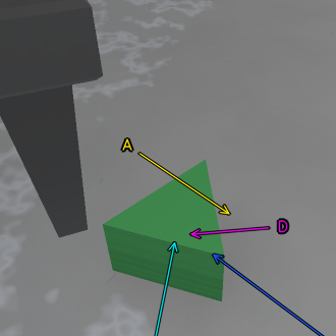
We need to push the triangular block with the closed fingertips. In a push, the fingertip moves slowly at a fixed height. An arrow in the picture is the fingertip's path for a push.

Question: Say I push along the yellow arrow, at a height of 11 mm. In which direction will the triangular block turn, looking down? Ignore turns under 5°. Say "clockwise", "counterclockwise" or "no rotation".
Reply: clockwise
